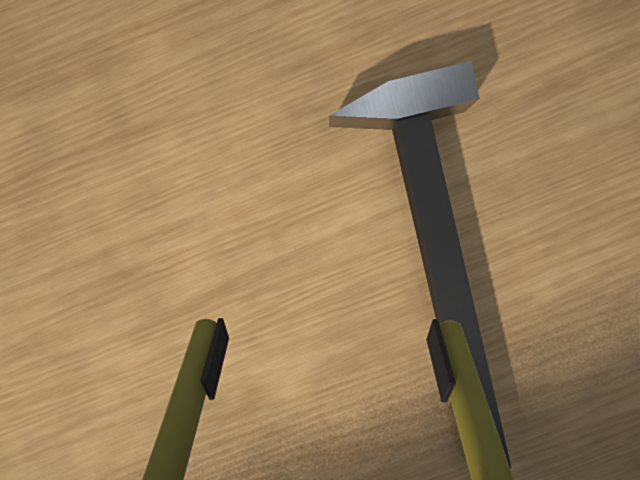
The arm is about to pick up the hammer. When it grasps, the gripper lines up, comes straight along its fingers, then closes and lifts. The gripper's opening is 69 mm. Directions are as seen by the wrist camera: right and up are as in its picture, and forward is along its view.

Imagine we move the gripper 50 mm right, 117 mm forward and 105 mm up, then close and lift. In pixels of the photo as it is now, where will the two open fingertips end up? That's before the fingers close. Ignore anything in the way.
(347, 129) and (450, 128)

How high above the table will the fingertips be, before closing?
14 mm

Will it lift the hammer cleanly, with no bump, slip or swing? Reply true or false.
true

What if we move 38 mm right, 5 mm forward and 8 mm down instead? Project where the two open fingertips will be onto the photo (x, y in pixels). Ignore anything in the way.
(337, 346) and (533, 348)

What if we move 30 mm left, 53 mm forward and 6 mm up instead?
(193, 288) and (334, 288)

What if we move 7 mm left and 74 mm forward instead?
(249, 294) and (374, 294)

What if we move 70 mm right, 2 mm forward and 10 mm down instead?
(429, 355) and (630, 357)

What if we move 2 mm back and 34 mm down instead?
(223, 429) and (429, 432)

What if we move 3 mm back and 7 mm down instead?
(224, 351) and (431, 353)
